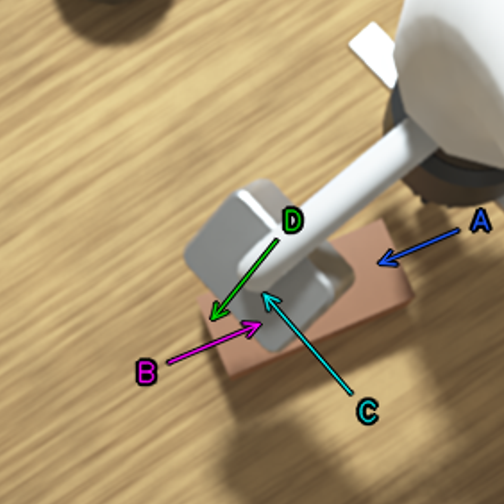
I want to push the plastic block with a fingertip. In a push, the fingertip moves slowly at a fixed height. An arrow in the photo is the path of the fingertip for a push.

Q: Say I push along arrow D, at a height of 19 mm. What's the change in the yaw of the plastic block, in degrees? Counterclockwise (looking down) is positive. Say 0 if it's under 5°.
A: 14
